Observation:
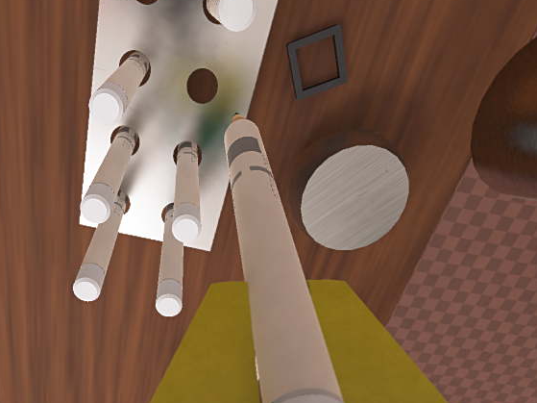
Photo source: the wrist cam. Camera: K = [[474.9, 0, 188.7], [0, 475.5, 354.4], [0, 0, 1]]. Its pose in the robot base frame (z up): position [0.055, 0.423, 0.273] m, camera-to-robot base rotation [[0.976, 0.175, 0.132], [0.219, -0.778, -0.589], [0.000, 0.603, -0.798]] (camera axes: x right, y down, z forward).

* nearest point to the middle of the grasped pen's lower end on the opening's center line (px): (207, 126)
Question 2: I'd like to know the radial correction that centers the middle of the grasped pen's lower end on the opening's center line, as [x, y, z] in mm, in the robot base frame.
[-7.5, -5.0, 0.0]
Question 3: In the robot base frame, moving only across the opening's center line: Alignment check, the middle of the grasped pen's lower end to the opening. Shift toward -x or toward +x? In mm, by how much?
7 mm -x
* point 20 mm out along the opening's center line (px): (203, 94)
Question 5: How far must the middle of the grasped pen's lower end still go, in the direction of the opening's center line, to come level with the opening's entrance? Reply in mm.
Can't tell exactly when looking along the axis: roughly 62 to 86 mm. A look from the side would help.
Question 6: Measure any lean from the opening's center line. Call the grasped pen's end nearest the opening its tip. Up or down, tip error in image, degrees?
Up 6°
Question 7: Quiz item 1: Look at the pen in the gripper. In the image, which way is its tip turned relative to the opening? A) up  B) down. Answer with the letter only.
A
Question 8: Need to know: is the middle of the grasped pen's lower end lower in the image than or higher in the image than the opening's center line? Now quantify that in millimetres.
3 mm higher
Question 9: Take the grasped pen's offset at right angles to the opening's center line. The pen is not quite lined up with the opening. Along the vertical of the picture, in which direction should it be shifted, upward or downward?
Downward
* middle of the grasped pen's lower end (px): (236, 114)
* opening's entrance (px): (202, 86)
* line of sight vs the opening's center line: 8°
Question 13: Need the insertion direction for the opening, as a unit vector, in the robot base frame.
[0.00, 0.00, -1.00]
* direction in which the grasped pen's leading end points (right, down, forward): [0.00, -0.68, 0.73]
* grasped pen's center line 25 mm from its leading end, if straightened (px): (244, 133)
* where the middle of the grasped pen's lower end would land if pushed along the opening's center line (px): (222, 77)
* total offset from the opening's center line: 9 mm
